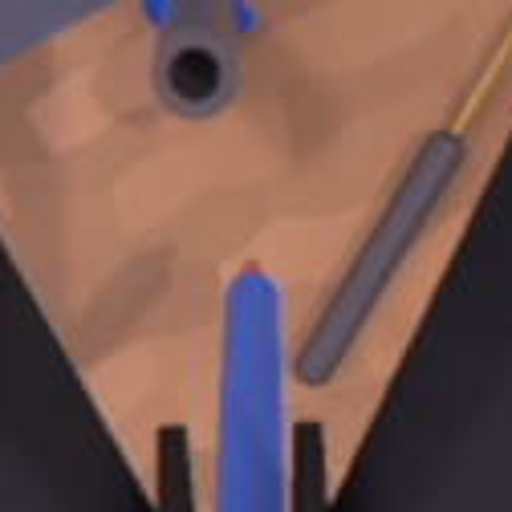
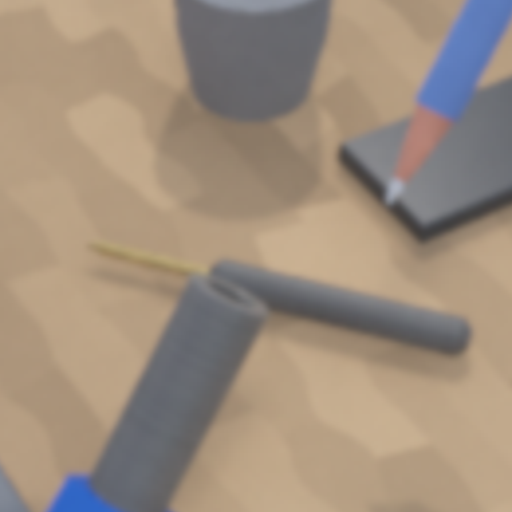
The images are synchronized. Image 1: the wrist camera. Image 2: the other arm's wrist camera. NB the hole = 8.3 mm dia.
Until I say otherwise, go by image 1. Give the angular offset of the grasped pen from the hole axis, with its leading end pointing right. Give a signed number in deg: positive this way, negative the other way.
+1

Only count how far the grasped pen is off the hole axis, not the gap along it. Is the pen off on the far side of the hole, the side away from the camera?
Yes

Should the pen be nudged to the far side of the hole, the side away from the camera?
No

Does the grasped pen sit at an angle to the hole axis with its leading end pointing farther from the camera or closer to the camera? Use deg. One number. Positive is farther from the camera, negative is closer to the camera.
+1
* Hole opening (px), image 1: x=194, y=75
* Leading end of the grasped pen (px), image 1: x=251, y=254
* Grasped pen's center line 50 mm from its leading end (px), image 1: x=250, y=405
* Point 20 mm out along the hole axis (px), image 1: x=191, y=113
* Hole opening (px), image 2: x=231, y=293
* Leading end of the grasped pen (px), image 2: x=388, y=202
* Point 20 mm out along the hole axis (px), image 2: x=288, y=181
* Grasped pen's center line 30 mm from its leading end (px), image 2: x=474, y=37
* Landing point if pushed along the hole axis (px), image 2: x=325, y=320
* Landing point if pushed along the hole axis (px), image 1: x=249, y=203
